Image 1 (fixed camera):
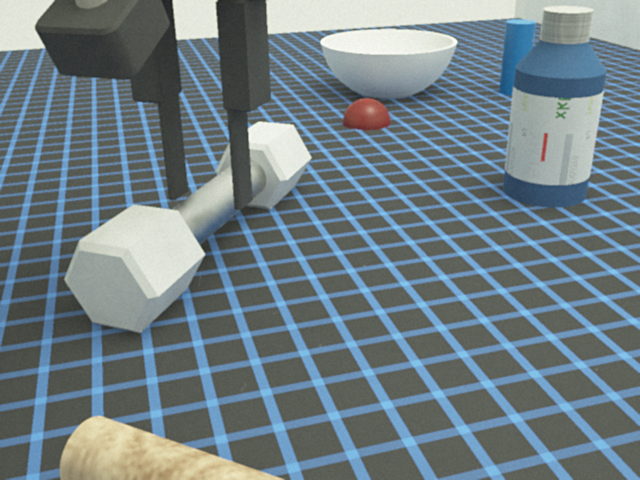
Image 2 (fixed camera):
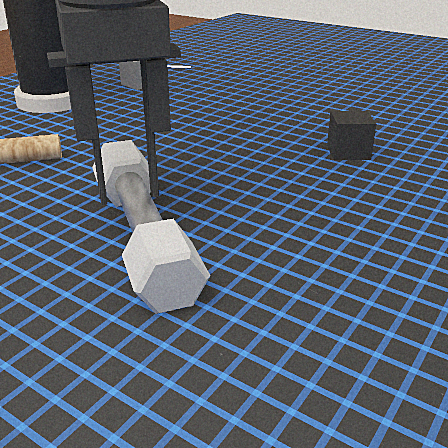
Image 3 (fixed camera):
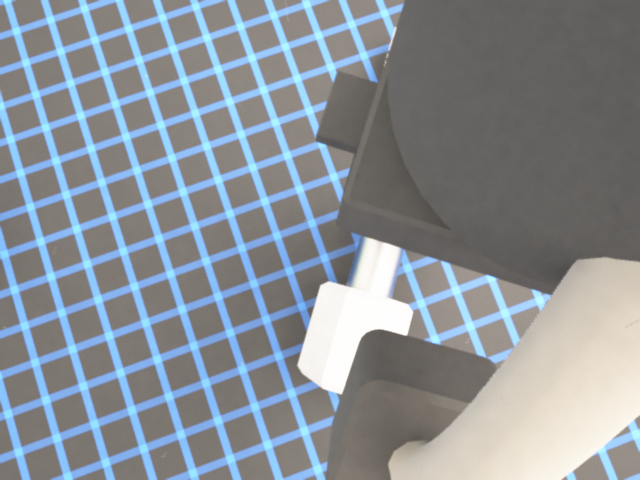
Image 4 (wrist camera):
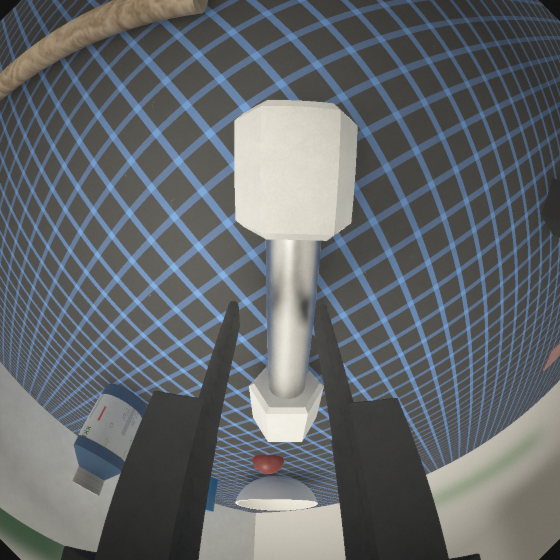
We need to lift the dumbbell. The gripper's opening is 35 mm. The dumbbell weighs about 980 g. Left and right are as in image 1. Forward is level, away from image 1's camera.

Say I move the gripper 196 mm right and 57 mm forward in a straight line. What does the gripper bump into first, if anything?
The dumbbell
